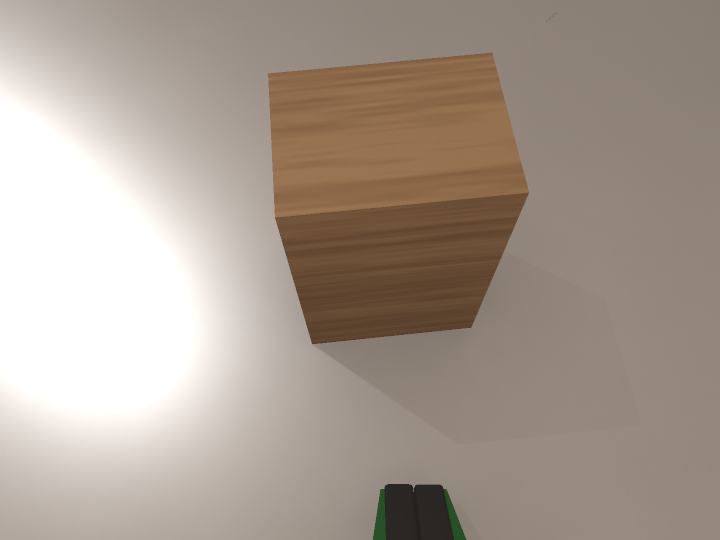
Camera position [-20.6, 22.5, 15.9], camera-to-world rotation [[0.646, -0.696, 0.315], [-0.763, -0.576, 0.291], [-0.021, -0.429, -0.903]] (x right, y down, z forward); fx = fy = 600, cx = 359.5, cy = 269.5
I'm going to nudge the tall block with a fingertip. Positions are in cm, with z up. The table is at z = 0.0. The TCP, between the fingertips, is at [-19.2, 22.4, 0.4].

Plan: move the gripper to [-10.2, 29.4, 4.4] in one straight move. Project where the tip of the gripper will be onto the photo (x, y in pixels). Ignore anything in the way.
[425, 30]

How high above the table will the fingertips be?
4.4 cm

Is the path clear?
No
